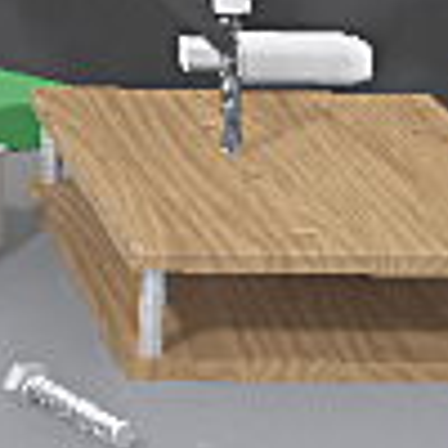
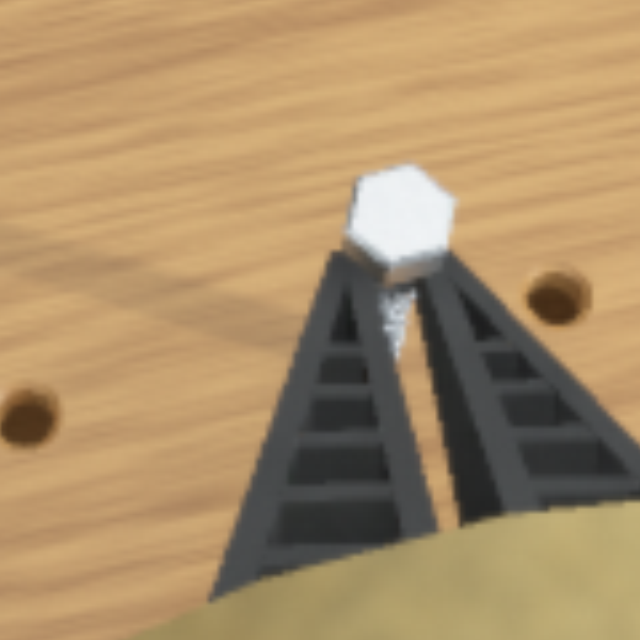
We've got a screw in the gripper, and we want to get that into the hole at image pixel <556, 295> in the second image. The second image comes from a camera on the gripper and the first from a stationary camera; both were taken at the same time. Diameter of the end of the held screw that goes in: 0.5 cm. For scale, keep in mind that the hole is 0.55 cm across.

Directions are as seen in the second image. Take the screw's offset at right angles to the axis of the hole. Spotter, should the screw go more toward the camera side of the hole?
No
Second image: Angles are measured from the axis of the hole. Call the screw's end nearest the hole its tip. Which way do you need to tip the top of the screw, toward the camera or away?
away
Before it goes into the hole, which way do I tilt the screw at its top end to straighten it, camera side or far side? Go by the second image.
Far side
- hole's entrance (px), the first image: (257, 174)
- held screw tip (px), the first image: (231, 151)
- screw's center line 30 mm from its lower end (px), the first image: (230, 19)
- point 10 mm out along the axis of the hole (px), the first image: (259, 130)
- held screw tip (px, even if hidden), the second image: (371, 356)
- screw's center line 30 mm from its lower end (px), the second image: (394, 242)
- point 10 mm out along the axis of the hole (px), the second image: (573, 252)
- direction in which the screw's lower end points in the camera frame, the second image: [0.00, 0.23, 0.97]
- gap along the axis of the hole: 0.9 mm
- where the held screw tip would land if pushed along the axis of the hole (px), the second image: (370, 359)
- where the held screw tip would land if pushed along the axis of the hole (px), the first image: (230, 155)
